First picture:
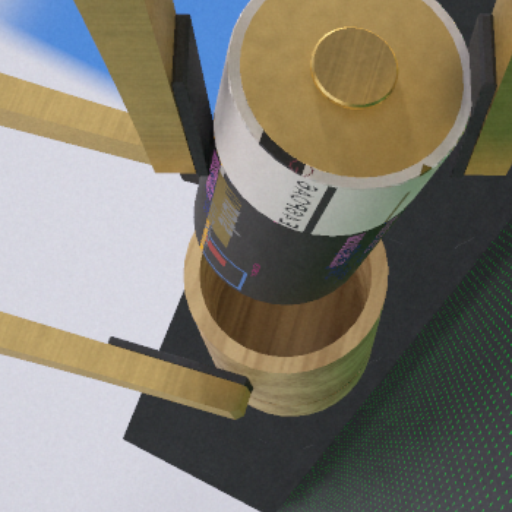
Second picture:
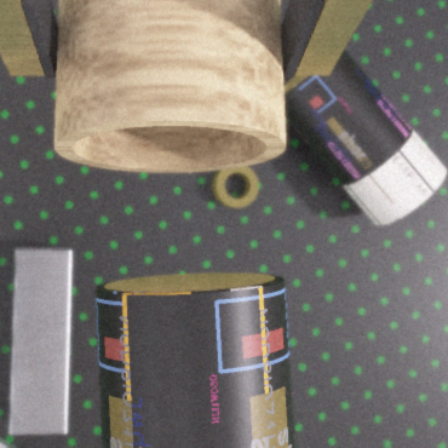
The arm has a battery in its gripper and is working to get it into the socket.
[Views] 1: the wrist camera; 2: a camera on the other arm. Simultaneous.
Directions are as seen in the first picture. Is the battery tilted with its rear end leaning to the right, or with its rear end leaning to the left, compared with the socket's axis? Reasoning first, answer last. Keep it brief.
Tip at (282, 218)
50 mm back along its center line: (336, 105)
If it were straight, that would be at (273, 103)
The difference has a component of 62.8 px to the right
At about 7.17 px/mm, that's 62.8 / 7.17 = 8.8 mm
Its rear end leans asin(8.8 / 50) = 10° that way, so its tip points to the left
Final answer: Right
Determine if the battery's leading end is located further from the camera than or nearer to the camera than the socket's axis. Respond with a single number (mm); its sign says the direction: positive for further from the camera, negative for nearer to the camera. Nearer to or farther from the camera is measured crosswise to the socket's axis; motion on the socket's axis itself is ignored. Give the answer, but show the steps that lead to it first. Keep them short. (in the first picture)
The first picture: tip at (282, 218), socket at (285, 271)
The second picture: tip at (189, 281), socket at (169, 150)
Let g be the gap along the axis, d the offset away from the first picture's camera, and s the offset to the right in the first picture
s ≈ 0.3 mm
In the first picture it looks 9.8 mm out along the axis: 0.27 g + 0.96 d = 9.8
In the second picture it looks 22.9 mm out along the axis: 0.97 g - 0.08 d + 0.21 s = 22.9
Solving: g = 23.8 mm, d = 3.5 mm
Final answer: 3.5
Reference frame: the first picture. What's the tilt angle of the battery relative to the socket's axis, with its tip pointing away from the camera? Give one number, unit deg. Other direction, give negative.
1
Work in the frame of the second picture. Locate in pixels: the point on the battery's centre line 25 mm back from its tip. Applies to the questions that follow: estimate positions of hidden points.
(197, 428)
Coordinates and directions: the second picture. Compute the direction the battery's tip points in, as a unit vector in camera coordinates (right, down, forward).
[-0.05, -0.99, 0.09]
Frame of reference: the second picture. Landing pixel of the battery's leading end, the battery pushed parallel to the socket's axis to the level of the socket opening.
(188, 148)
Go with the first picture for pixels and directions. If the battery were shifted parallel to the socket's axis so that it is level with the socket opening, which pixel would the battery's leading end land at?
(285, 255)
